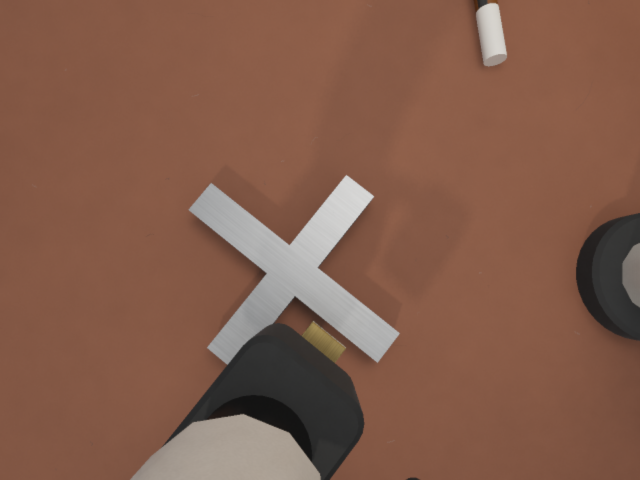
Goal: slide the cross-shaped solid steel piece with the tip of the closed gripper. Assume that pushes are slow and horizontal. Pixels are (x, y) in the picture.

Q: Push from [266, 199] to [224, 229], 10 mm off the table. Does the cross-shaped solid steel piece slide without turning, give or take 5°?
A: No.
